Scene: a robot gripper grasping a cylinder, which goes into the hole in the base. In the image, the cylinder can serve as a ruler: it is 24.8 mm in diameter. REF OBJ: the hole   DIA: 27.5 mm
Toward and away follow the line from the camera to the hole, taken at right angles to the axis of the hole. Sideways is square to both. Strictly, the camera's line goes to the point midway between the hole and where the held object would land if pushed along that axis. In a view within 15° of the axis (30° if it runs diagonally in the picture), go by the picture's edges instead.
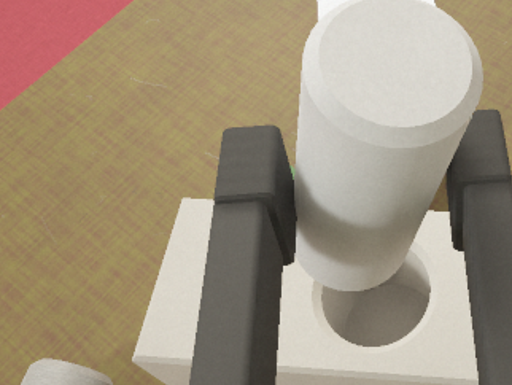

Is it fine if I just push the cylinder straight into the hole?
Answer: Not yet. Swing the cylinder's rear end 12° to the left and 9° further from the camera, pivoting on its tip. Then push it straight in.
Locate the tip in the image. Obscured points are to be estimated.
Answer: (350, 235)
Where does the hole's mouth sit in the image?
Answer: (374, 288)
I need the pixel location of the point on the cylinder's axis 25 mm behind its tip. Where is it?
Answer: (363, 188)
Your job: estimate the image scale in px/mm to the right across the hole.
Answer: 4.1
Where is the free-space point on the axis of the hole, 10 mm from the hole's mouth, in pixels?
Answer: (368, 273)
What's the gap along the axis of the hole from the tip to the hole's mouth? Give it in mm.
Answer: 34.1 mm
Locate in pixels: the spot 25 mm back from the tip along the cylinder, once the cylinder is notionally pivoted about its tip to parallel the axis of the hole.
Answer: (328, 179)
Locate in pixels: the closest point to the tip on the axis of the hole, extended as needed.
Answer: (352, 231)
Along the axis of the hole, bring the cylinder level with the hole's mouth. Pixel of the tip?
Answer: (373, 292)
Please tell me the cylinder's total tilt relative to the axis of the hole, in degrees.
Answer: 15
